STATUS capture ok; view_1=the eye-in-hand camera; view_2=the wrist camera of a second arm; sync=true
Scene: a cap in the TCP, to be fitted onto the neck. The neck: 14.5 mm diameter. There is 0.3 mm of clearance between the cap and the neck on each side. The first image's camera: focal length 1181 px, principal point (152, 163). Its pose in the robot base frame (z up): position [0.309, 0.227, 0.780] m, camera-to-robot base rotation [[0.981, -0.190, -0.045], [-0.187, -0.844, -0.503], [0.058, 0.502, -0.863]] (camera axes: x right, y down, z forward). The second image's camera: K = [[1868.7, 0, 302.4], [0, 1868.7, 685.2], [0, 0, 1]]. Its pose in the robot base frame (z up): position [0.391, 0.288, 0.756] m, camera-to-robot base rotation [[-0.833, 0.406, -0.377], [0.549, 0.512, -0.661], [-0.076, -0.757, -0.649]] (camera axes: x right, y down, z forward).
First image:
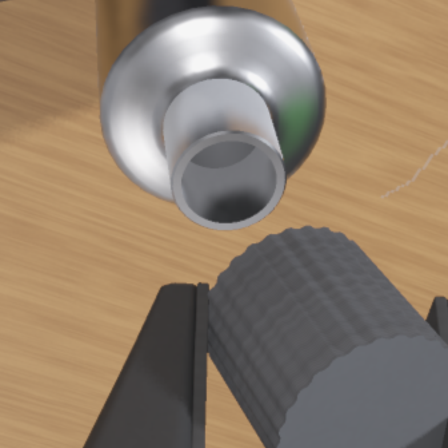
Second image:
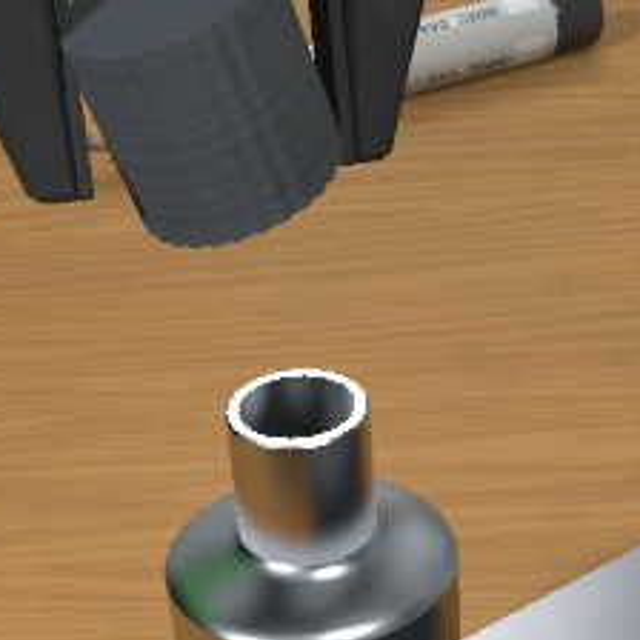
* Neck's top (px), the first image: (229, 183)
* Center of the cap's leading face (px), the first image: (286, 305)
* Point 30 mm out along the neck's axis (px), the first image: (262, 336)
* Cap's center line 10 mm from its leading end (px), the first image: (329, 363)
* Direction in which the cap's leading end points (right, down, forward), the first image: [-0.33, -0.47, 0.82]
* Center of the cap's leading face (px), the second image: (242, 179)
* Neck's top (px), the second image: (296, 406)
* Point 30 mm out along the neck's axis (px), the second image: (270, 118)
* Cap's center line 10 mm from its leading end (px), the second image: (202, 84)
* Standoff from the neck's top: 2.50 cm
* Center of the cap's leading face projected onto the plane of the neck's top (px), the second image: (266, 414)
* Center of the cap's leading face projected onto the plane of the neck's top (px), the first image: (255, 182)
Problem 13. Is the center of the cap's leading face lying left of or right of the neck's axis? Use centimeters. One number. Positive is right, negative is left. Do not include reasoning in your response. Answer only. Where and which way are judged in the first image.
+0.32
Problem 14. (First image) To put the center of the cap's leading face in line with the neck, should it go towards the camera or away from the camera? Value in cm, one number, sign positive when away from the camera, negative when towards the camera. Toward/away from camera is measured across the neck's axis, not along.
-0.08
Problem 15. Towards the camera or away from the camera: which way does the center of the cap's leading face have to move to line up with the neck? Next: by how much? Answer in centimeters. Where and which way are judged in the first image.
0.08 cm towards
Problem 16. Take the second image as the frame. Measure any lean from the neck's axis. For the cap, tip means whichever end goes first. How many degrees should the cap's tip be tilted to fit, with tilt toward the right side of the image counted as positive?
-15°
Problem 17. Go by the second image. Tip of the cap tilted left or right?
Right
